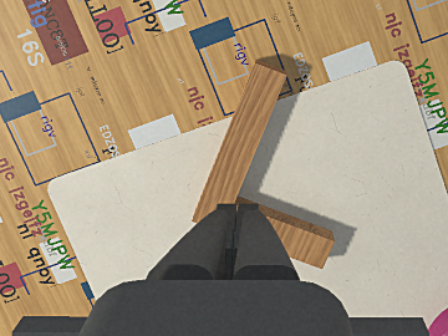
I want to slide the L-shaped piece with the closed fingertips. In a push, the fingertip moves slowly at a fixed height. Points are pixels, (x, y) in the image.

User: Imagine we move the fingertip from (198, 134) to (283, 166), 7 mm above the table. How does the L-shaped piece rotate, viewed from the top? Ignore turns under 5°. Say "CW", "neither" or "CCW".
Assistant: CW
